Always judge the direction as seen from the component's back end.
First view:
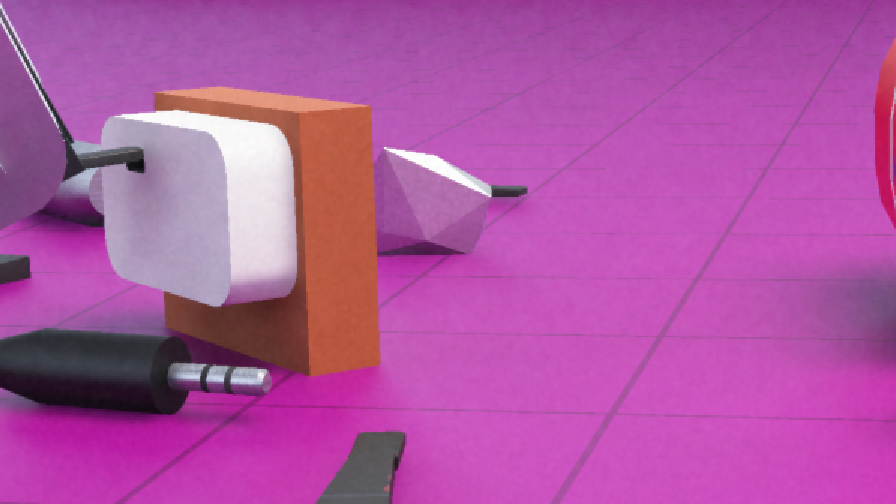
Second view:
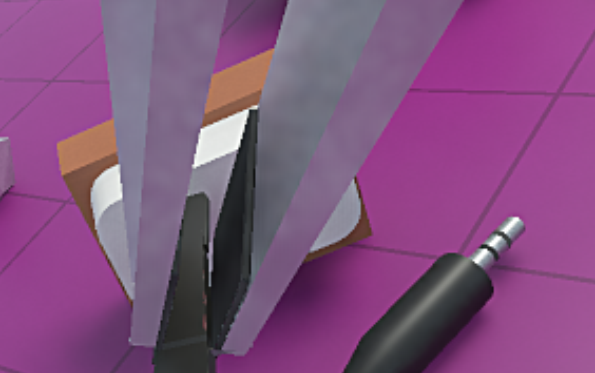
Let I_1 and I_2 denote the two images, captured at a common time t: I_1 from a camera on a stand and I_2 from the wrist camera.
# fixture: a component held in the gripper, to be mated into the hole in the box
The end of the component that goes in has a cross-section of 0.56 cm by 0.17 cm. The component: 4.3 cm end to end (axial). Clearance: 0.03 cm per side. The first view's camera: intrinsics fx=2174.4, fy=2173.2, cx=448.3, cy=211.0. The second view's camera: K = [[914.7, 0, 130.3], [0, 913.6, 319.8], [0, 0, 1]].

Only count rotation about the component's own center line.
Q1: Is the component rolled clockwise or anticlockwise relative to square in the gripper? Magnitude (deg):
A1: anticlockwise, 27°
